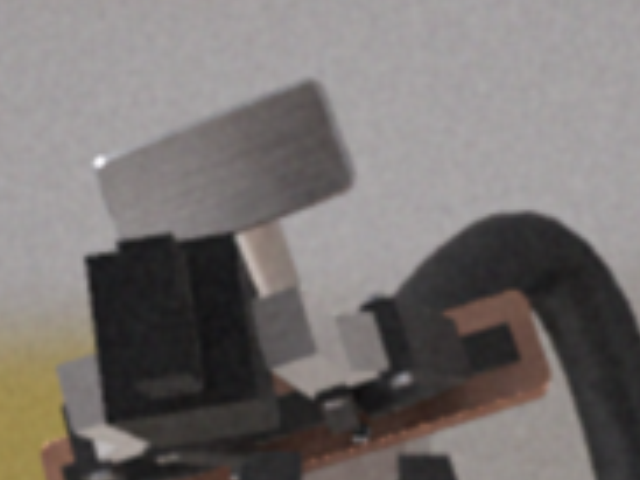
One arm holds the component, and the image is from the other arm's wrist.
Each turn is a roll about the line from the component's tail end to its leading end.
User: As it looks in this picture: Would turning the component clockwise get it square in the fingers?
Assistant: No
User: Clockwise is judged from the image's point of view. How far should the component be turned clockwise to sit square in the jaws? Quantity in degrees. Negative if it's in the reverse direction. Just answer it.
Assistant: -8
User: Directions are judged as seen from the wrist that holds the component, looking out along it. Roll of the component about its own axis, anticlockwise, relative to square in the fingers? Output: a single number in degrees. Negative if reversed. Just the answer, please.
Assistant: 8
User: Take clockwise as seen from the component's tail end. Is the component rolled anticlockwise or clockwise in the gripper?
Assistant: Anticlockwise
